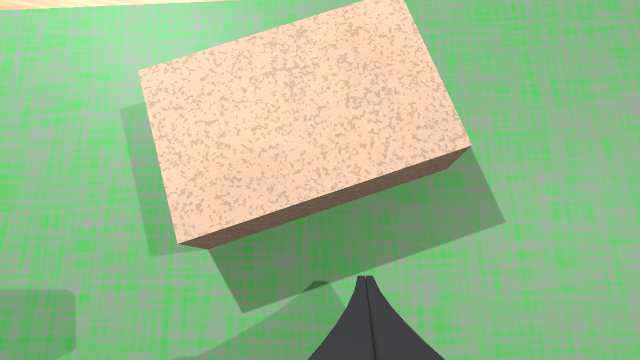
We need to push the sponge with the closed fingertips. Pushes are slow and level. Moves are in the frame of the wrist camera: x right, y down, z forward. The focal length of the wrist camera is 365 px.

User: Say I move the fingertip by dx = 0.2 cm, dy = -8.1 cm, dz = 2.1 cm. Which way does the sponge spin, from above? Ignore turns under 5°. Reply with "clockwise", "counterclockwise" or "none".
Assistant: counterclockwise

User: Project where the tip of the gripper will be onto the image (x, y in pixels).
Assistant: (363, 73)

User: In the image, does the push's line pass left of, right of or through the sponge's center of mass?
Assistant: Right of it
